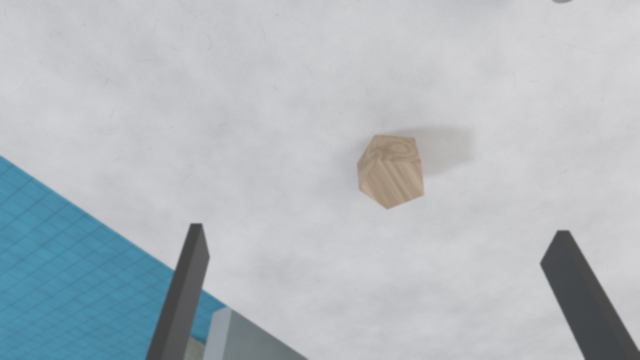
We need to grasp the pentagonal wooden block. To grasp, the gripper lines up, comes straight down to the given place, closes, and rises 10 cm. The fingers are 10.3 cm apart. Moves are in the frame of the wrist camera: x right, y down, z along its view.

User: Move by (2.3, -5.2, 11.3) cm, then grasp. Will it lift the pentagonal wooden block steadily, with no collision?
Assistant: No.

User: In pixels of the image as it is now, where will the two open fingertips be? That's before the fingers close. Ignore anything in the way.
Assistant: (299, 118) and (481, 122)

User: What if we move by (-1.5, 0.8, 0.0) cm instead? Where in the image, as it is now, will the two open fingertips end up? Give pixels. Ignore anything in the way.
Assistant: (156, 264) and (496, 270)

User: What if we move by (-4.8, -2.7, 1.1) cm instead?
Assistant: (69, 153) and (383, 159)

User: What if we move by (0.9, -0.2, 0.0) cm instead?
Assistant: (236, 233) and (575, 239)

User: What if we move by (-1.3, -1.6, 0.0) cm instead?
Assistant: (163, 185) and (502, 191)
